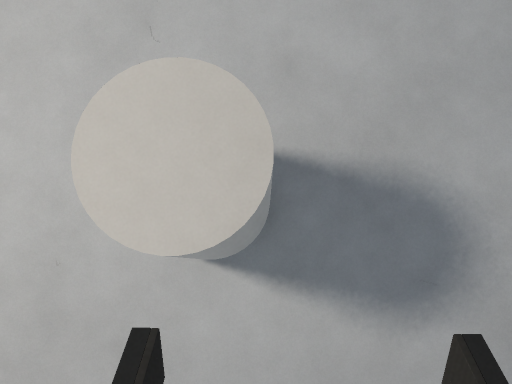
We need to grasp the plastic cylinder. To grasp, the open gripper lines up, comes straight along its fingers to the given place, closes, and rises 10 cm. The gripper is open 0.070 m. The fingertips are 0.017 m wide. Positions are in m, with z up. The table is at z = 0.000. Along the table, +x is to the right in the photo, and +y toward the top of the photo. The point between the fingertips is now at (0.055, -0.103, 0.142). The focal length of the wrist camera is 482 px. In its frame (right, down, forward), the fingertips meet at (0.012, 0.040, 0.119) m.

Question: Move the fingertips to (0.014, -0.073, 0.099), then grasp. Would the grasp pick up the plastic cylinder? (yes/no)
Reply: no
